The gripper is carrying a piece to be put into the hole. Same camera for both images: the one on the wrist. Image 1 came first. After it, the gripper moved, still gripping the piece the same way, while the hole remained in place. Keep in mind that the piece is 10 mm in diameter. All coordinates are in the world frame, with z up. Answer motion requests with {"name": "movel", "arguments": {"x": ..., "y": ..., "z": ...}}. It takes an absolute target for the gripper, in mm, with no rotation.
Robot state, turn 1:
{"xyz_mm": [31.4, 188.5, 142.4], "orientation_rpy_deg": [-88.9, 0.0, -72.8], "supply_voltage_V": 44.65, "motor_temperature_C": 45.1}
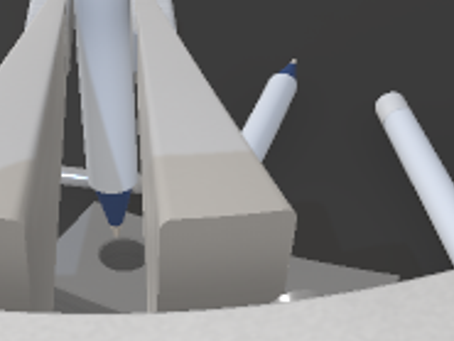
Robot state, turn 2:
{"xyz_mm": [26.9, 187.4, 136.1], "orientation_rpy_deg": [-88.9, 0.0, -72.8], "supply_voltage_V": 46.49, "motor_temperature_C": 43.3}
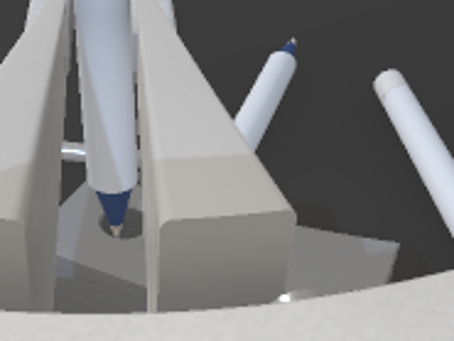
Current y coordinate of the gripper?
187.4 mm
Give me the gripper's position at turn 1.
[31.4, 188.5, 142.4]
